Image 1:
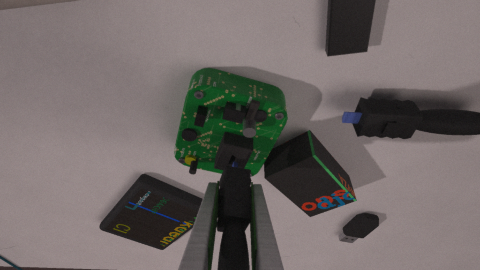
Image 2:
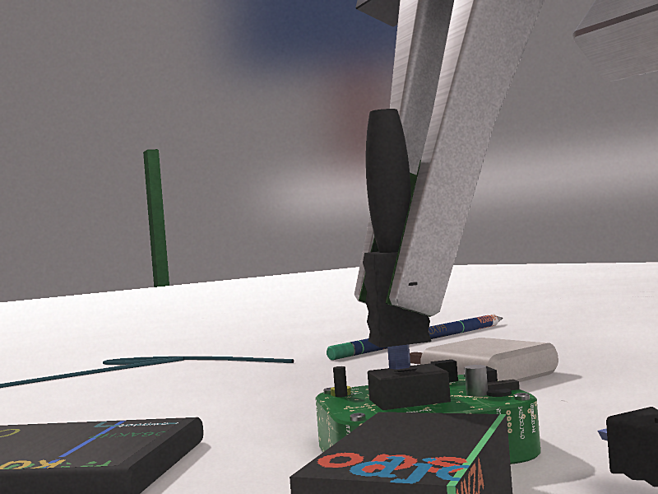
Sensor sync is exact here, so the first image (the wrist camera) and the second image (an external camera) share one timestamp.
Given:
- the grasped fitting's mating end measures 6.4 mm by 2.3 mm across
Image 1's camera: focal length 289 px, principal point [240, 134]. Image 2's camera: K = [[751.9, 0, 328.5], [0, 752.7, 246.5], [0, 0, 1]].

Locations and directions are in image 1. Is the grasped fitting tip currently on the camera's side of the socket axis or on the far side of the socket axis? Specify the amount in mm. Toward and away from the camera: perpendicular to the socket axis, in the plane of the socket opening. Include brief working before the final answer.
Image 1: tip at [234, 165], socket at [232, 160]
Image 2: tip at [401, 368], socket at [406, 370]
Let g be the gap along the axis, d the offset away from image 1's camera, and s the offset to the right in image 1
s ≈ 1.0 mm
In image 1 it looks 2.4 mm out along the axis: 0.75 g + 0.66 d = 2.4
In image 2 it looks 0.8 mm out along the axis: 0.98 g - 0.09 d - 0.15 s = 0.8
Solving: g = 1.2 mm, d = 2.3 mm
Answer: far side, 2.3 mm
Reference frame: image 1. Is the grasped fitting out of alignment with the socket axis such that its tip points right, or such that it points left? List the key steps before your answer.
Tip at [234, 165]
30 mm back along its center line: [234, 218]
If it were straight, that would be at [231, 218]
The difference has a component of 2.5 px right
At about 2.32 px/mm, that's 2.5 / 2.32 = 1.1 mm
Its rear end leans asin(1.1 / 30) = 2° that way, so its tip points left
Answer: left
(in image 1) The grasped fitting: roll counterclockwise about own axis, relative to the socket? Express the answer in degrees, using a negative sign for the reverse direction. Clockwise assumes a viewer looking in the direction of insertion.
2
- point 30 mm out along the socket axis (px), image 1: [229, 212]
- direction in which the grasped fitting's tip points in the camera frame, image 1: [-0.01, -0.70, 0.72]
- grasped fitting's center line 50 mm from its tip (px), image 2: [388, 191]
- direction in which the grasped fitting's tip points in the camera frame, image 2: [0.07, 1.00, 0.05]
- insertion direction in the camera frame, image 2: [0.08, 1.00, 0.01]
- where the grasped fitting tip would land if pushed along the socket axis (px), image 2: [401, 372]
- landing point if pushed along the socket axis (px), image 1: [234, 163]
